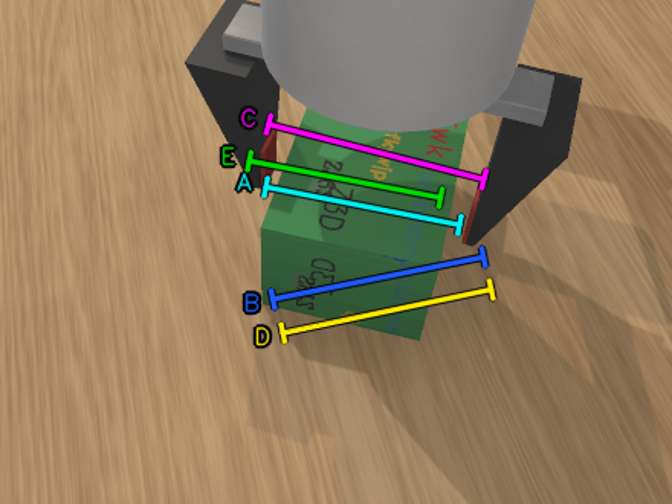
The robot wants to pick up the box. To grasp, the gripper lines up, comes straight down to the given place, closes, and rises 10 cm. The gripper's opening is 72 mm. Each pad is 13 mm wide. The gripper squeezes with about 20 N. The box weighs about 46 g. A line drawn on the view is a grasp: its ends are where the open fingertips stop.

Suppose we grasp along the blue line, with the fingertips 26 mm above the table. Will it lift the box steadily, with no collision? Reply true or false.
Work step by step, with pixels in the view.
Open fingertips: (272, 299) and (483, 257)
Way in: clear.
The fingers overlap it by 16 mm from their tips.
They meet a corner or a slope.
That's too steep for friction to hold.
Answer: false
